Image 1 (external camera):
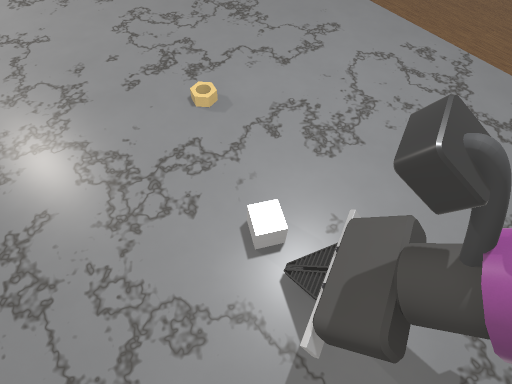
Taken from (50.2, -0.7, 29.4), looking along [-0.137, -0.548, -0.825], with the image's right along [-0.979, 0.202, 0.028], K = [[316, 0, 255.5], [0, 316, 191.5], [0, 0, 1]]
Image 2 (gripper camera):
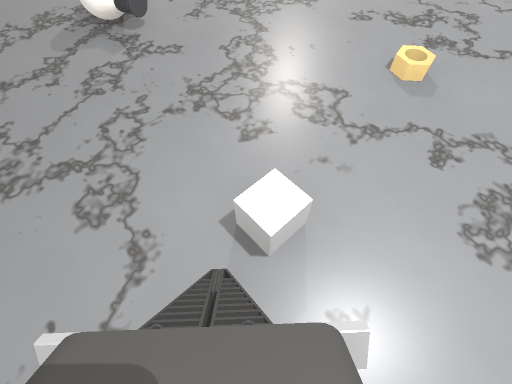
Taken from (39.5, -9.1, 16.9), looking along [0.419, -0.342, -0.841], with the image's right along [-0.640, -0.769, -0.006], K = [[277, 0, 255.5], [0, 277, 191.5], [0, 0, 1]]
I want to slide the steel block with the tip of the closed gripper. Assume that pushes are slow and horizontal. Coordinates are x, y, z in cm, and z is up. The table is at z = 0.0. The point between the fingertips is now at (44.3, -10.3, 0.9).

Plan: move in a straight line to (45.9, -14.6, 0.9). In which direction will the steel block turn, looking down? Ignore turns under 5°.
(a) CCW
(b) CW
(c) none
b

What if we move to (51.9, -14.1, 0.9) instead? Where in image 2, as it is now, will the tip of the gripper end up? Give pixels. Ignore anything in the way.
(202, 164)

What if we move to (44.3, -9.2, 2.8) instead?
(199, 281)

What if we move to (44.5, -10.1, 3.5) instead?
(209, 263)

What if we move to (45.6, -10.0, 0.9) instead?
(204, 264)
